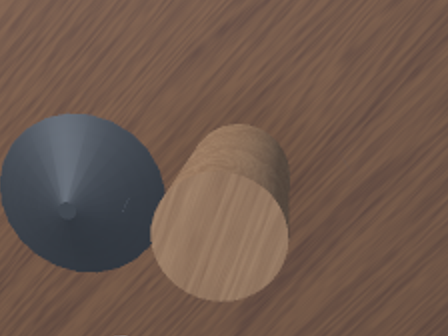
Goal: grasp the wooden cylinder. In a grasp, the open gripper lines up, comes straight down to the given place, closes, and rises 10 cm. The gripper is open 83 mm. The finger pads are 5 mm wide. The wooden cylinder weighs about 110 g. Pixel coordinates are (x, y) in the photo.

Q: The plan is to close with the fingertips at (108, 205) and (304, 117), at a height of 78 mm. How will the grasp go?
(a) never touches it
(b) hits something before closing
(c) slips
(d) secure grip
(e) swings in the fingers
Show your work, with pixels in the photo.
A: Way in: clear.
The fingers overlap it by 21 mm from their tips.
They meet a corner or a slope.
That's too steep for friction to hold.
Answer: c
